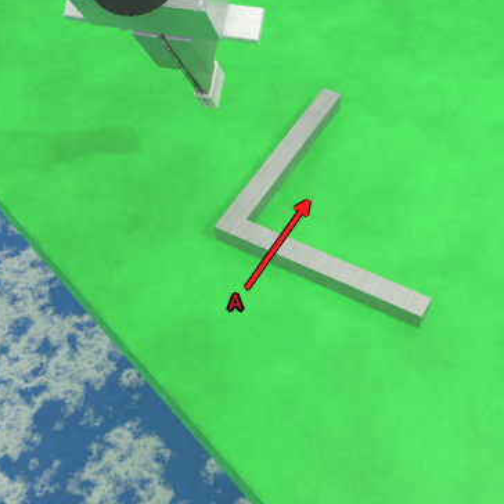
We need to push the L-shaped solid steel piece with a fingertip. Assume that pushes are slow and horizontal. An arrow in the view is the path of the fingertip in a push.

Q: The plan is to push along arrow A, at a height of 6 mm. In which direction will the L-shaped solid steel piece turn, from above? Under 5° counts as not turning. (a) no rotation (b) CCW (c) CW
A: a
